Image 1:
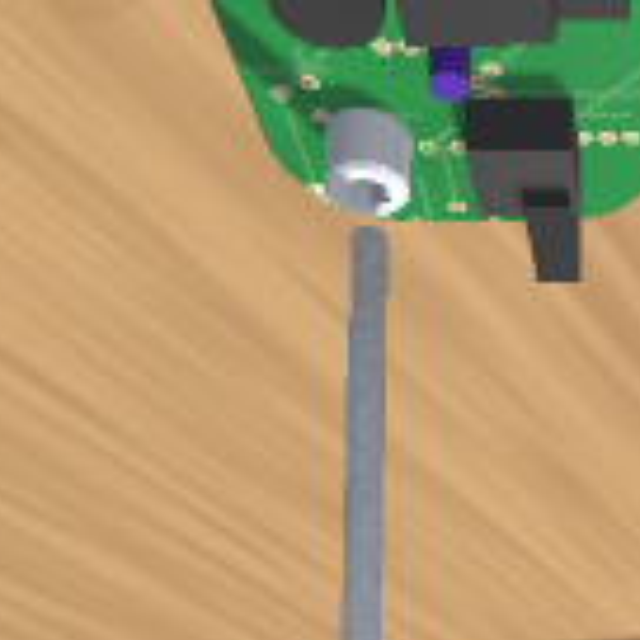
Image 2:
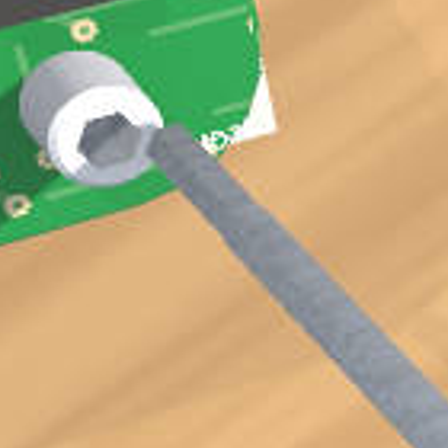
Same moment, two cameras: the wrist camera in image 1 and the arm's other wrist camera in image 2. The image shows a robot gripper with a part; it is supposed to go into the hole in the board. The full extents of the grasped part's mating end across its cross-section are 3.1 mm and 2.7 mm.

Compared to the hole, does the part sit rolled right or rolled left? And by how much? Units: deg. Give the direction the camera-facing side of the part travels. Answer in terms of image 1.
2° right

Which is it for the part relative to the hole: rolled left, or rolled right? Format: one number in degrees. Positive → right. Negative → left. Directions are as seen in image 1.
2

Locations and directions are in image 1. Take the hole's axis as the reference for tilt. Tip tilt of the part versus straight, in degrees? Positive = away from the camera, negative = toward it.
-2°

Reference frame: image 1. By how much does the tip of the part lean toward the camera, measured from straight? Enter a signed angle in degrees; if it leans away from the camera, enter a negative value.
2°

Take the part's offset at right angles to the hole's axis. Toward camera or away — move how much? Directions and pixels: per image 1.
2.8 mm toward the camera.

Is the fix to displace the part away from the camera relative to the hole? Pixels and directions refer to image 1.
No
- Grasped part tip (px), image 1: (369, 234)
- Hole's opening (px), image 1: (366, 193)
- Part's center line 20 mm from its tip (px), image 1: (364, 481)
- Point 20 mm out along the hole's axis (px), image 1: (358, 441)
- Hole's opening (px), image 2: (109, 140)
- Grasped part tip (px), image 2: (169, 144)
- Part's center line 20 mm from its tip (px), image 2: (333, 319)
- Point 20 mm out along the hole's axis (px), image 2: (257, 322)
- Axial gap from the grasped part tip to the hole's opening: 1.5 mm
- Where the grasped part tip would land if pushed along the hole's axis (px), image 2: (158, 131)
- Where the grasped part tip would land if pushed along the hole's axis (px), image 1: (370, 215)
